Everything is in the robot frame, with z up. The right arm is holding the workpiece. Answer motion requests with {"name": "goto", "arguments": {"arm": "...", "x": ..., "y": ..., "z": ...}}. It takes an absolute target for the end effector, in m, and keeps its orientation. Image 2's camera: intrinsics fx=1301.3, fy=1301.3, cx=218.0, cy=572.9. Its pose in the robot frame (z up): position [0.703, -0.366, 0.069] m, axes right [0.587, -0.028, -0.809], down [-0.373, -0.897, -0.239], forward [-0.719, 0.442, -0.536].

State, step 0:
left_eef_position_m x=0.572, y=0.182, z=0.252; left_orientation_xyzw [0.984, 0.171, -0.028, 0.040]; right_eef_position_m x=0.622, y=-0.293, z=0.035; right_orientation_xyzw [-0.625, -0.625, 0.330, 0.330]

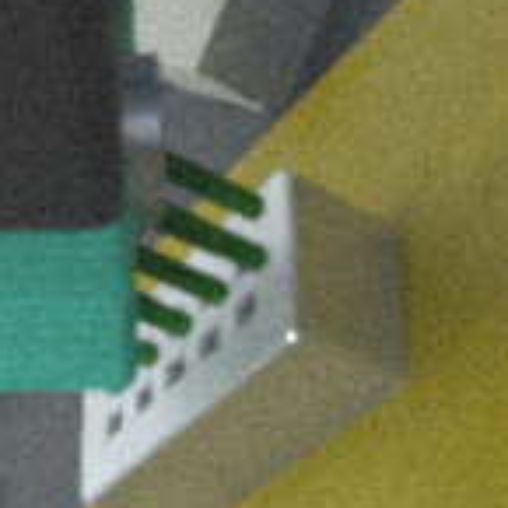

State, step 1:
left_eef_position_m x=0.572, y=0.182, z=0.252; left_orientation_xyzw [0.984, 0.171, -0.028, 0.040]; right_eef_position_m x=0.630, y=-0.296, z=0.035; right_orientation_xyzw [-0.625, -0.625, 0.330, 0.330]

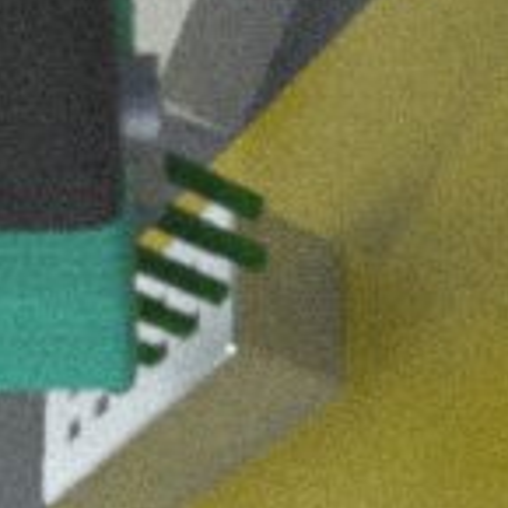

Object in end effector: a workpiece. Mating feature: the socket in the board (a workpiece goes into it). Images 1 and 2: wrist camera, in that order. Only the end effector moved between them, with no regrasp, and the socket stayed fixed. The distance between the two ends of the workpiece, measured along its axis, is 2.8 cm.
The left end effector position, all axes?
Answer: x=0.572, y=0.182, z=0.252

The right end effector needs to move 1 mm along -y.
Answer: {"name": "goto", "arguments": {"arm": "right", "x": 0.630, "y": -0.297, "z": 0.035}}
